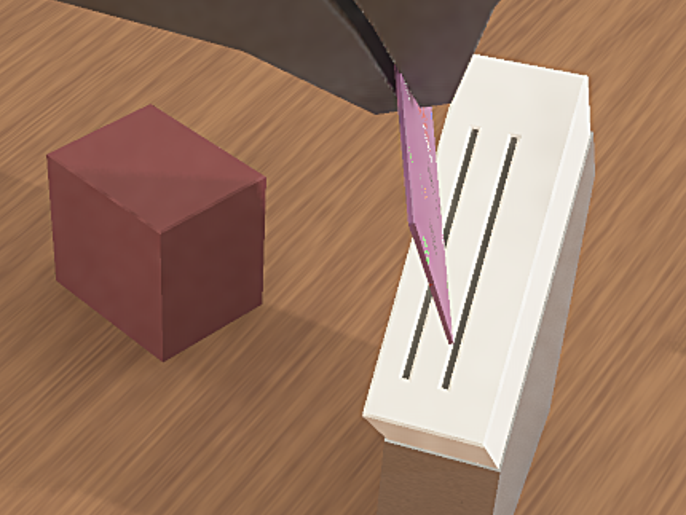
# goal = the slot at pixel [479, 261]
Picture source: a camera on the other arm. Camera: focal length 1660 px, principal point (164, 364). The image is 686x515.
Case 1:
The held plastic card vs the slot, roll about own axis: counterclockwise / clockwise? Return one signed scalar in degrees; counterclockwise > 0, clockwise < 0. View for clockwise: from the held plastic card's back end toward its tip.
+20

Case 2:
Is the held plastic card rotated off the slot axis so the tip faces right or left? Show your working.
Tip at (437, 199)
50 mm back along its center line: (415, 113)
If it were straight, that would be at (404, 115)
The difference has a component of 10.8 px right
At about 6.54 px/mm, that's 10.8 / 6.54 = 1.7 mm
Its back end leans asin(1.7 / 50) = 2° that way, so its tip points left
Final answer: left

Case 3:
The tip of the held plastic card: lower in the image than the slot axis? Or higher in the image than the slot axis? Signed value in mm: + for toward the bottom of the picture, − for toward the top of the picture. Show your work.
Tip at (437, 199), slot at (479, 261)
Gap along the axis ≈ 41.4 mm
Pushed straight in, it lands at (457, 252)
Its miss has a component of 10.7 px toward the top of the picture
Scale that way ≈ 4.73 px/mm
Offset = 10.7 / 4.73 = 2.3 mm
Final answer: -2.3

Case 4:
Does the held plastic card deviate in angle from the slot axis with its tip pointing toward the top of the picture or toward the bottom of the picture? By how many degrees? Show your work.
Tip at (437, 199)
50 mm back along its center line: (415, 113)
If it were straight, that would be at (404, 115)
The difference has a component of 1.3 px toward the top of the picture
At about 6.23 px/mm, that's 1.3 / 6.23 = 0.2 mm
Its back end leans asin(0.2 / 50) = 0° that way
Final answer: 0°
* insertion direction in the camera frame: [0.26, 0.17, 0.95]
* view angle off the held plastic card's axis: 16°
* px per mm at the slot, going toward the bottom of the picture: 4.7
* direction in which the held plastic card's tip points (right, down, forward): [0.23, 0.17, 0.96]
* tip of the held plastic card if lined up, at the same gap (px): (462, 210)
